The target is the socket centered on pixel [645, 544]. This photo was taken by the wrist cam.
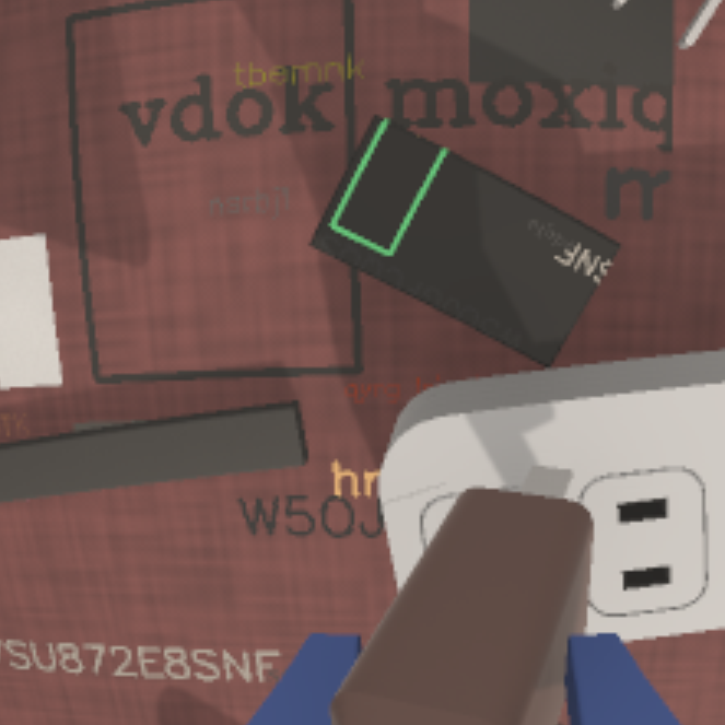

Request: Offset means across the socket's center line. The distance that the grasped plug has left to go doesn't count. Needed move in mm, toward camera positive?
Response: -13 mm

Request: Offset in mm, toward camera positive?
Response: 13 mm

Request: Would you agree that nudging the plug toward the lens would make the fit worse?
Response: Yes

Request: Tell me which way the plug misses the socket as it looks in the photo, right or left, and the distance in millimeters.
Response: Left, 13 millimeters

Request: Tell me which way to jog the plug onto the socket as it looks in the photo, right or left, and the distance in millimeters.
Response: Right, 13 millimeters

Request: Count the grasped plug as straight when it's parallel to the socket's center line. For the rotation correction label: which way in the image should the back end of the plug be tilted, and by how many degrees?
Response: Right, 18°

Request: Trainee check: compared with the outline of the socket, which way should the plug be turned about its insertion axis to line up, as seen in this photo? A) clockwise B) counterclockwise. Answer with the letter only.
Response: B

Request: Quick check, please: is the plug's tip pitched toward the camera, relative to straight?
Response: Yes
